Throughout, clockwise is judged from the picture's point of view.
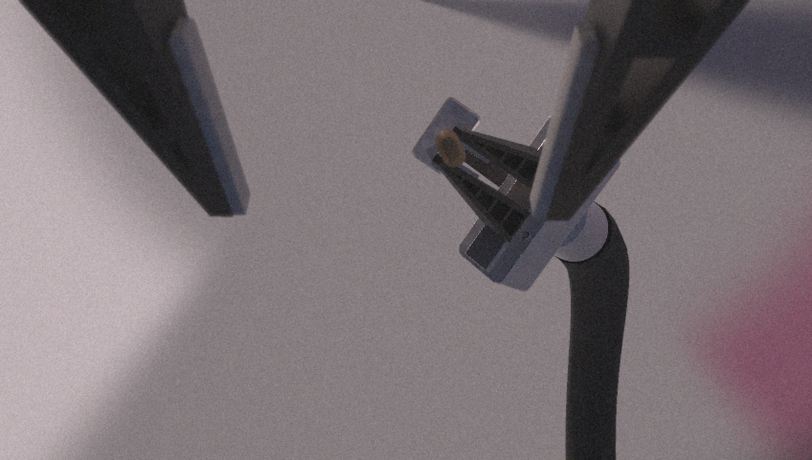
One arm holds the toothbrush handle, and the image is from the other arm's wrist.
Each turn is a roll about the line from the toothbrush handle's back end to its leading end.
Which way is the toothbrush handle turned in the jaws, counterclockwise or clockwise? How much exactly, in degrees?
30° clockwise
